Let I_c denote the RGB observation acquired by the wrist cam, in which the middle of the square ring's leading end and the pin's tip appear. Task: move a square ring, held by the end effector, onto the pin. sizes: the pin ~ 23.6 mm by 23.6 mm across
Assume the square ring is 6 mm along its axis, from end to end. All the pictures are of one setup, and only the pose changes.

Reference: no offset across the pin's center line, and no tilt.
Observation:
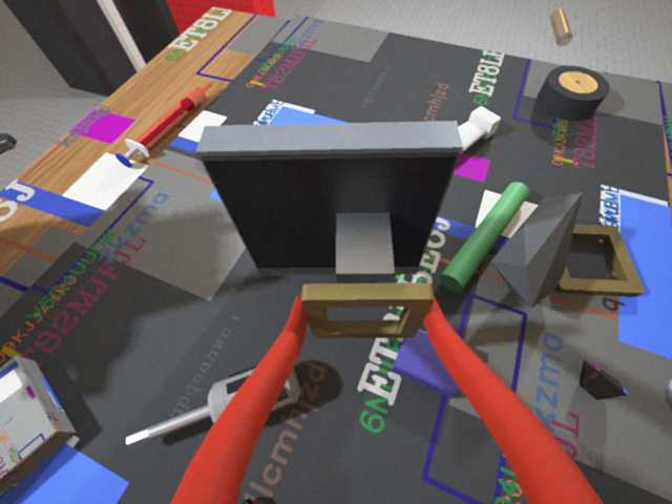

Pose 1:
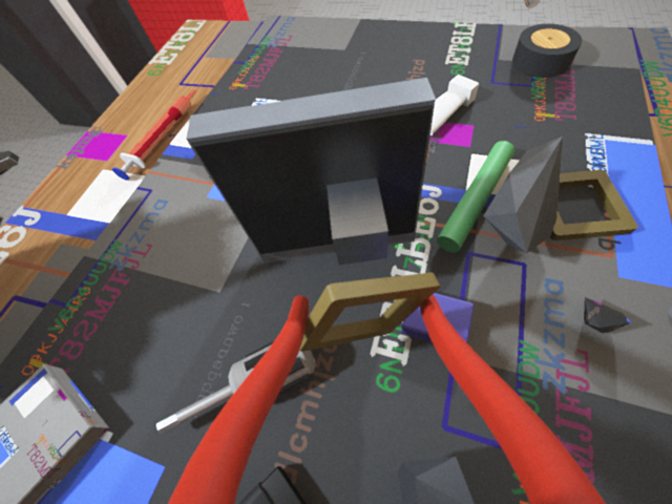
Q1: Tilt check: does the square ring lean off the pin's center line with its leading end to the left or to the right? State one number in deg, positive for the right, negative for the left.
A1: -12

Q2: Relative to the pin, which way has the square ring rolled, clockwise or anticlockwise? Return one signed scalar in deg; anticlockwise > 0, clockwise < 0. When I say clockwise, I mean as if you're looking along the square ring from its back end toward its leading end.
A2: -26

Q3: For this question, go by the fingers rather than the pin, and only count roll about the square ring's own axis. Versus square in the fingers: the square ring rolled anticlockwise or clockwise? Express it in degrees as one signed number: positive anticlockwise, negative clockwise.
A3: -22
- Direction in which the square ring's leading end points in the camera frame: [-0.30, -0.80, 0.51]

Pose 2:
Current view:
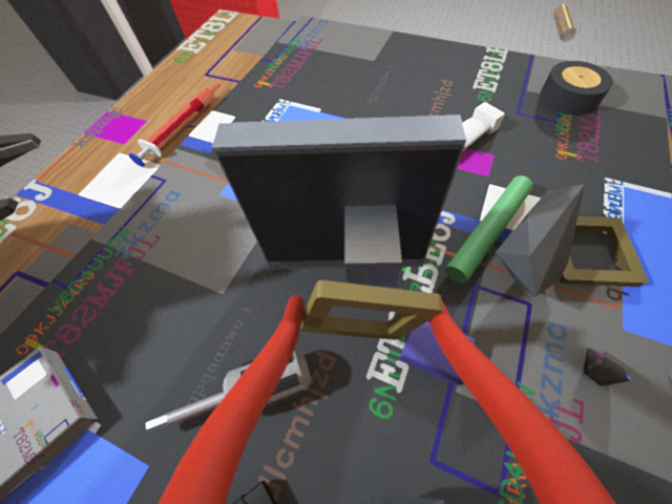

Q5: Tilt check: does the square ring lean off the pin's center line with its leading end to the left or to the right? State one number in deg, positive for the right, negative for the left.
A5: 2

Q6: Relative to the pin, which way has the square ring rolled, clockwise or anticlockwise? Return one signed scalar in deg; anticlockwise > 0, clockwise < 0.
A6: -15

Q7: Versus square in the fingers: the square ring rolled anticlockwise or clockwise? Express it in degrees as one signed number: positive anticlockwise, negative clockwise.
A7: -14
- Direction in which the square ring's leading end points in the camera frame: [0.03, -0.87, 0.49]

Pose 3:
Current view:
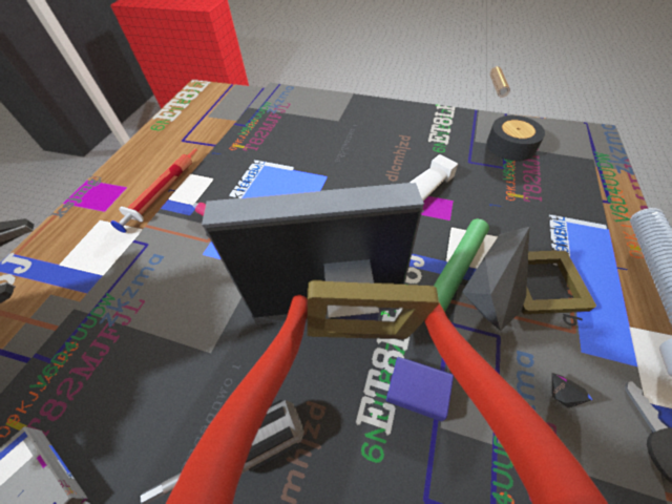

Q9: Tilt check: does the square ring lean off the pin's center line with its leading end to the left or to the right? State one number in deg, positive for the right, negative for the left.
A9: 6

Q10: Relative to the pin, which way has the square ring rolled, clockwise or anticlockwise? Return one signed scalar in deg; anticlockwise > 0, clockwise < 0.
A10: -7

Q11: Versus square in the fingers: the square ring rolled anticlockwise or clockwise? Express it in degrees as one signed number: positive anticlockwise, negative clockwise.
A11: -7
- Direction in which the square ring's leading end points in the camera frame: [0.00, -0.85, 0.52]

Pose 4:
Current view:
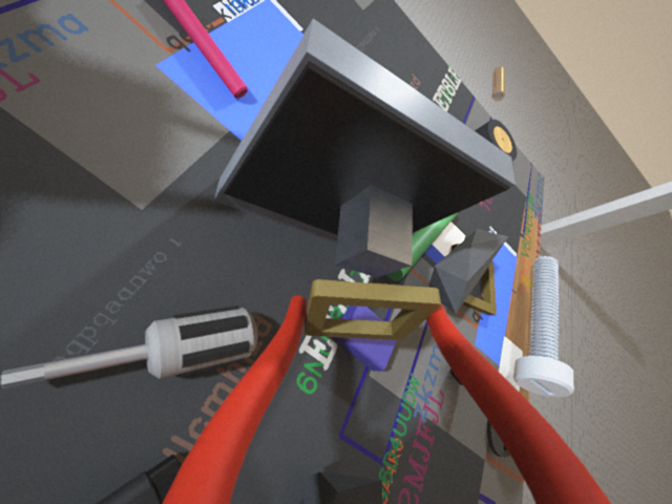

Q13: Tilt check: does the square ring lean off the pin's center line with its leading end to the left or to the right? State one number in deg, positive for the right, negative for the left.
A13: -5

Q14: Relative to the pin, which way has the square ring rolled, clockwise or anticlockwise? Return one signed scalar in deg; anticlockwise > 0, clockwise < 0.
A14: 25

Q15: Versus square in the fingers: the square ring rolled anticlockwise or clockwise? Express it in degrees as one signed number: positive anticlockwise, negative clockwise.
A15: -11
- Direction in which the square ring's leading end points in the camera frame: [0.00, -0.85, 0.52]

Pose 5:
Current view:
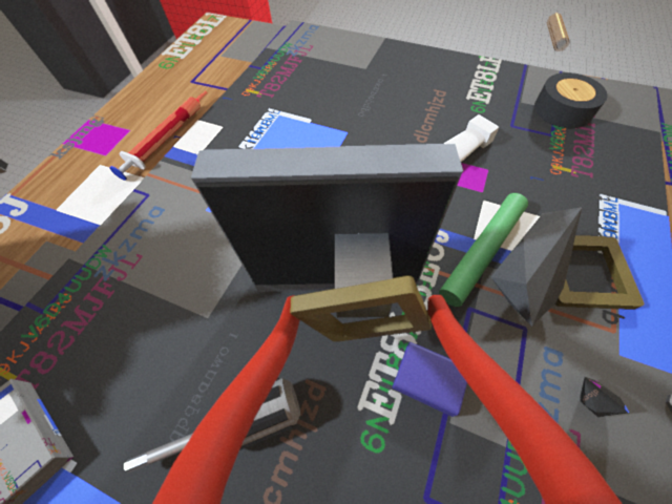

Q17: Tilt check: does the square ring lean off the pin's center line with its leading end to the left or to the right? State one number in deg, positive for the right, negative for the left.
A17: -1

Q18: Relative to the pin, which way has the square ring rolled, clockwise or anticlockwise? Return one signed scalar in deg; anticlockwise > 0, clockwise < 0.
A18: 19

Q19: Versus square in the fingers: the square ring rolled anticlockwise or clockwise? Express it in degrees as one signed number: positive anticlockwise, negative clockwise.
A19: 19
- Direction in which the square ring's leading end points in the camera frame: [-0.03, -0.86, 0.51]

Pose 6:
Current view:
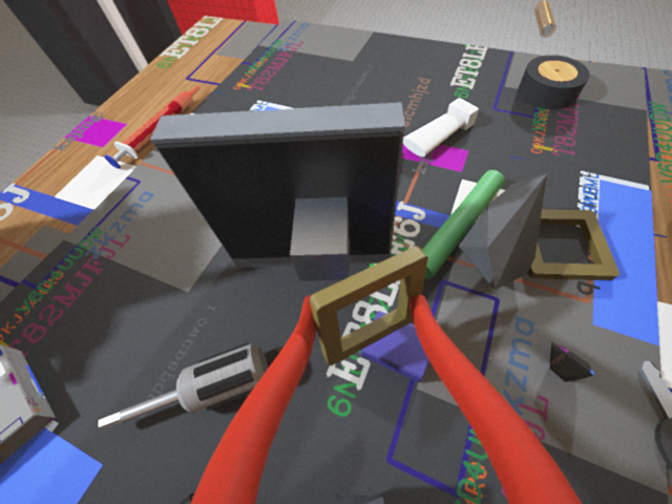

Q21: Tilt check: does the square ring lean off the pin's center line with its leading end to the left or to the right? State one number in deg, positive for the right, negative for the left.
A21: -28

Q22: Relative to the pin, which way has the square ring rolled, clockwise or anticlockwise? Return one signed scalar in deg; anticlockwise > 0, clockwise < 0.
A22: -2

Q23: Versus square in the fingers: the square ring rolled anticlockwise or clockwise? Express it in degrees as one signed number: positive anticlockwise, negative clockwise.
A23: 3
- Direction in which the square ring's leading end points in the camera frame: [-0.47, -0.63, 0.62]

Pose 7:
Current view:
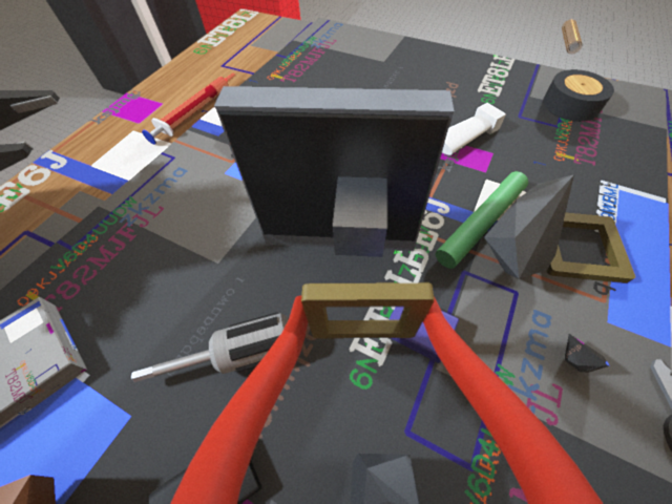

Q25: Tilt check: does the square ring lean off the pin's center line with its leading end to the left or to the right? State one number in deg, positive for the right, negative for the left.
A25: -4

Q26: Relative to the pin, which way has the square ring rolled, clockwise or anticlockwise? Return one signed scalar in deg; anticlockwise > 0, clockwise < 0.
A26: 0

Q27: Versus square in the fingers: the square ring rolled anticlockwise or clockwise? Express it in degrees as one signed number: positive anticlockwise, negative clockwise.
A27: 0
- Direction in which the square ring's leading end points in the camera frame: [0.00, -0.85, 0.52]
